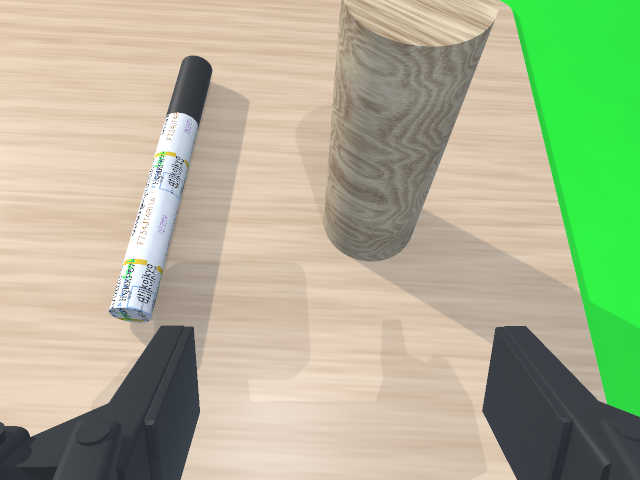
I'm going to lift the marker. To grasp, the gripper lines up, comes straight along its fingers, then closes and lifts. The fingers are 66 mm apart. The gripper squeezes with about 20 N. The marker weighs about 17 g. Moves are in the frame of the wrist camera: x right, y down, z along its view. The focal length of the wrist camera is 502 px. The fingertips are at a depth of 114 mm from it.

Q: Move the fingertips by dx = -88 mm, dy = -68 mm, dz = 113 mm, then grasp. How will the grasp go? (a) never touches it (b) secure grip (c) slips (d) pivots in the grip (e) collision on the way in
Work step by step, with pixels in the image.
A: Open fingertips: [63, 153] and [211, 155]
Their height above the table: 15 mm
Way in: clear.
The fingers overlap it by 14 mm from their tips.
Width at the pads: 15 mm
Once gripped, the pads press on it about 10° from head-on.
Weight: about 17 g
Center of mass: [168, 172]
The pads can hold that.
Answer: b
